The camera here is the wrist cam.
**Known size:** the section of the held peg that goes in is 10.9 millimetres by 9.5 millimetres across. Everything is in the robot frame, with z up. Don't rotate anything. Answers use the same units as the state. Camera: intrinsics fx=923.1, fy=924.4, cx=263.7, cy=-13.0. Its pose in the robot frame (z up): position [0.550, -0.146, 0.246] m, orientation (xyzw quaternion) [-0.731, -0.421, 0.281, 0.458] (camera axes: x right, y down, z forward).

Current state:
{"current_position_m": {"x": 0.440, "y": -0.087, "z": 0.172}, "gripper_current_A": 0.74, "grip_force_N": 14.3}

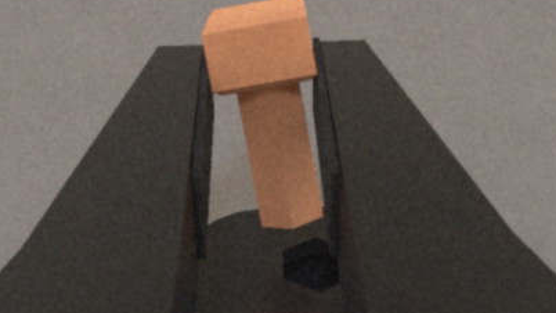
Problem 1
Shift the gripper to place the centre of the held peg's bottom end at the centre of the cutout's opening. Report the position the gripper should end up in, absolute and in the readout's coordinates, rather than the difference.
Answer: {"x": 0.443, "y": -0.084, "z": 0.163}
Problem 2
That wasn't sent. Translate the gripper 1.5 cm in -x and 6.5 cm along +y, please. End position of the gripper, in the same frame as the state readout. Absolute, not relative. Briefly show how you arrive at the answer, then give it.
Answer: Now at {"x": 0.440, "y": -0.087, "z": 0.172}
Move by {"x": -0.015, "y": 0.065, "z": 0.000}
x: 0.440 - 0.015 = 0.425
y: -0.087 + 0.065 = -0.022
z: 0.172 + 0.000 = 0.172
So: {"x": 0.425, "y": -0.022, "z": 0.172}
